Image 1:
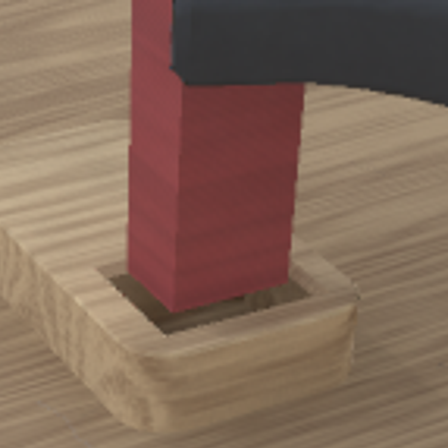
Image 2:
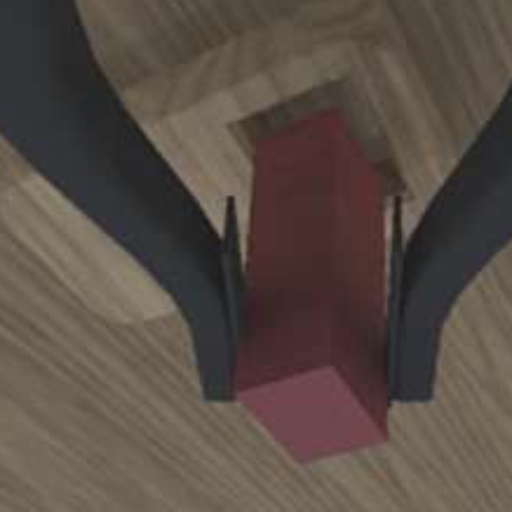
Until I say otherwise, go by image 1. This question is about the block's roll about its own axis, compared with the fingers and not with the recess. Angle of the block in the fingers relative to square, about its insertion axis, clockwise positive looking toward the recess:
-25°
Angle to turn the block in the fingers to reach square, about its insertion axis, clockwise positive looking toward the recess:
+25°
